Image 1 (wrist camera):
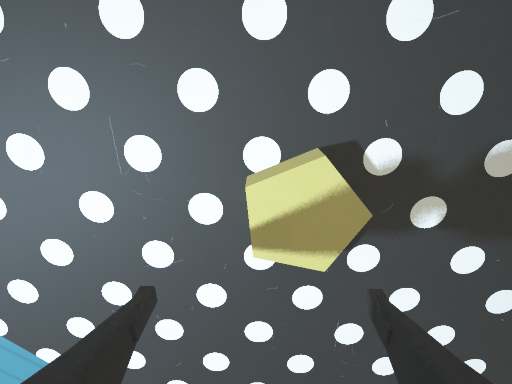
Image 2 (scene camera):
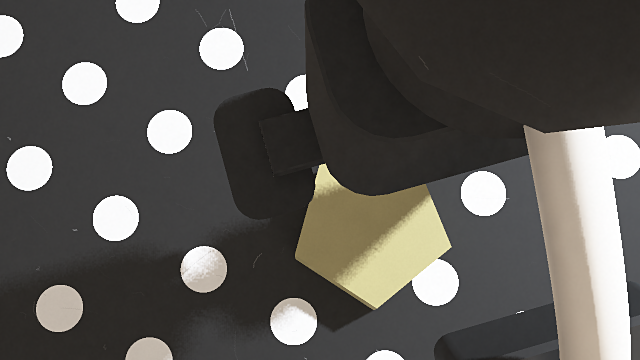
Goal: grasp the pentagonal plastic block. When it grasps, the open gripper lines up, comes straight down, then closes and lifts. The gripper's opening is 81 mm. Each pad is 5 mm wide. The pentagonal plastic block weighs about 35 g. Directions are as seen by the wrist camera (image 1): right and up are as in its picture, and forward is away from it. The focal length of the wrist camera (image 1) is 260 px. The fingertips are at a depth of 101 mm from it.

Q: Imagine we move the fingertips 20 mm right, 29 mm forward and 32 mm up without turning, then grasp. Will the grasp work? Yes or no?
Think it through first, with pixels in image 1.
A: Open fingertips: (218, 208) and (380, 209)
Their height above the table: 7 mm
Way in: clear.
The fingers overlap it by 9 mm from their tips.
Width at the pads: 57 mm
Once gripped, the pads press on it head-on.
Weight: about 35 g
Center of mass: (301, 212), 4 mm horizontally from the middle of where it's gripped
The pads can hold that.
Answer: Yes

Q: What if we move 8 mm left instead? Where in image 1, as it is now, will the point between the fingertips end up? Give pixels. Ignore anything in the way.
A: (240, 295)

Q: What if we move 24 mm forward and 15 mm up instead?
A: (259, 243)

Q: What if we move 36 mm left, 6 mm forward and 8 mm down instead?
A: (171, 307)

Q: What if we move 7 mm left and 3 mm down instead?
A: (243, 303)

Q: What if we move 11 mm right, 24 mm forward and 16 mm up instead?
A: (283, 241)

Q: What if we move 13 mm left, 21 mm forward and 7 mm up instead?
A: (230, 262)
